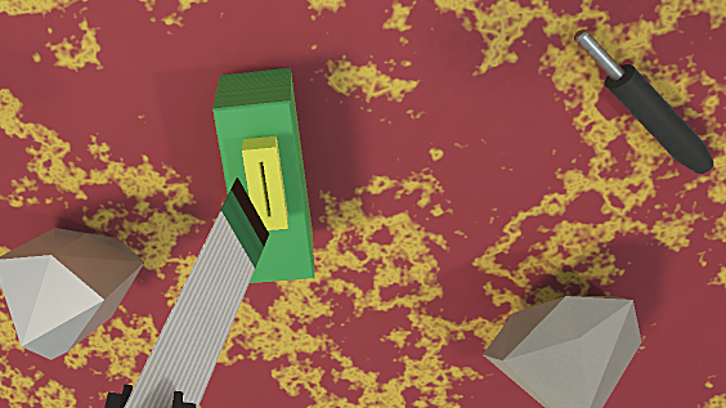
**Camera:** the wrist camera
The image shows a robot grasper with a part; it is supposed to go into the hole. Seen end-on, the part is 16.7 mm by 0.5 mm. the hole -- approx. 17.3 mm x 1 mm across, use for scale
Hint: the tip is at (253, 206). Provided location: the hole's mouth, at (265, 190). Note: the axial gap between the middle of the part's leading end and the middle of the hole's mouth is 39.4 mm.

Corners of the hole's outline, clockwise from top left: (259, 162), (262, 162), (271, 217), (267, 217)

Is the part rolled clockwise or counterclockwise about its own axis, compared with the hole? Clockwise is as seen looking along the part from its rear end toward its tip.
Counterclockwise

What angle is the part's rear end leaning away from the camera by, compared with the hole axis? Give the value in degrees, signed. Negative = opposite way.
15

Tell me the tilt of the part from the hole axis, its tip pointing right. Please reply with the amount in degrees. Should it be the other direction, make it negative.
15

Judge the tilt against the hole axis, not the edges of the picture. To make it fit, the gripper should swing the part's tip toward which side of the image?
Left
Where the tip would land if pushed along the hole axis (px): (259, 124)

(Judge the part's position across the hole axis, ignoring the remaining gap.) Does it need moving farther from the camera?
Yes.

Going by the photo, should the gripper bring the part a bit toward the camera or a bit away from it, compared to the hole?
A bit away from the camera, 19.7 mm.
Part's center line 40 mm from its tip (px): (182, 365)
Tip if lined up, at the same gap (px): (260, 282)
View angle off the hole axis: 31°
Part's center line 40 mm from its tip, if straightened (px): (243, 335)
